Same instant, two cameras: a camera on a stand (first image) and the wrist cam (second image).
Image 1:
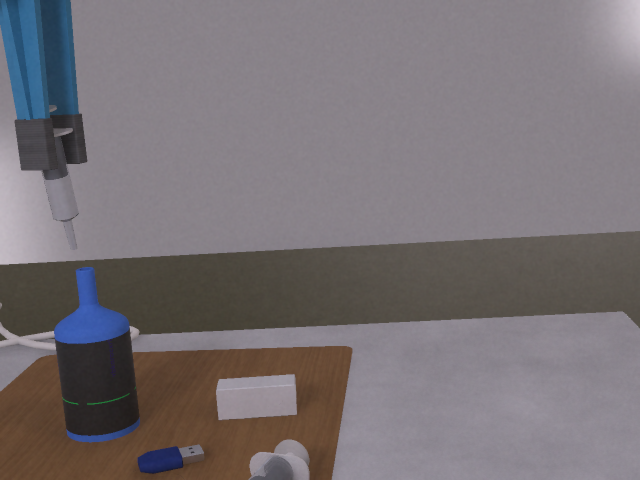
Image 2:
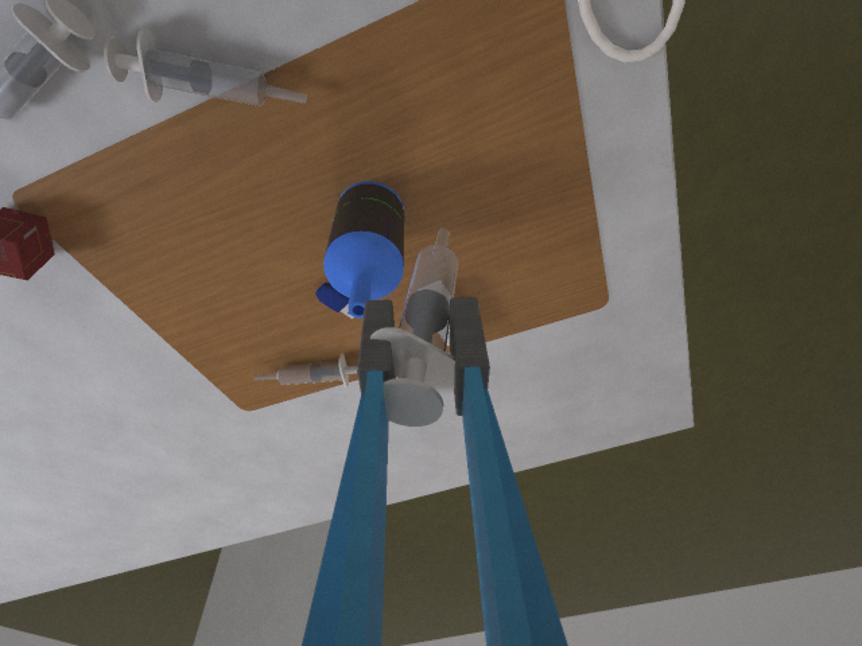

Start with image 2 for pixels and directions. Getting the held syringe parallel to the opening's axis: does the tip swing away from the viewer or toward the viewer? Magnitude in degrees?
1 degree away
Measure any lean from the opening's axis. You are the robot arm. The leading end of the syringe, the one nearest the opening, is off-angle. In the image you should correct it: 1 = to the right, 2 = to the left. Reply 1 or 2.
2
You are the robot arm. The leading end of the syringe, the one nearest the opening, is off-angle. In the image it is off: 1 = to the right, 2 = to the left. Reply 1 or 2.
1
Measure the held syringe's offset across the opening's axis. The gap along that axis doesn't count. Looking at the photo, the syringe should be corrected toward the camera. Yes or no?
No
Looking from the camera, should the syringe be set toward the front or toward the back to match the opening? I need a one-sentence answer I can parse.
It should be set toward the back.
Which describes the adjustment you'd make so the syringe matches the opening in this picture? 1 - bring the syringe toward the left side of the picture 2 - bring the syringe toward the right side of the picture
1
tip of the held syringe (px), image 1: [74, 248]
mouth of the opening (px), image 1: [84, 269]
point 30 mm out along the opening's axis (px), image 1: [78, 217]
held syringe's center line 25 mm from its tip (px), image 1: [64, 211]
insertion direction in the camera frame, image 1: [0.06, 0.98, 0.21]
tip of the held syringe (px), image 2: [443, 232]
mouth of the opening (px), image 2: [358, 310]
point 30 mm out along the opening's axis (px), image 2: [353, 356]
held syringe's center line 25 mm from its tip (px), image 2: [436, 267]
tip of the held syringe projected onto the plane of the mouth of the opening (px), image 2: [443, 231]
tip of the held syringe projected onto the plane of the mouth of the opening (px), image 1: [74, 250]
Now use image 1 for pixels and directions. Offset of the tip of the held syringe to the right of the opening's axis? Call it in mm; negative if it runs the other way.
-5
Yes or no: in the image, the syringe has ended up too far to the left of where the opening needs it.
Yes
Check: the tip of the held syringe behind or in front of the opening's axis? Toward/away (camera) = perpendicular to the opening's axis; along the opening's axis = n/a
behind
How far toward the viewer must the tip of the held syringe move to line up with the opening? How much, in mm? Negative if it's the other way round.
58
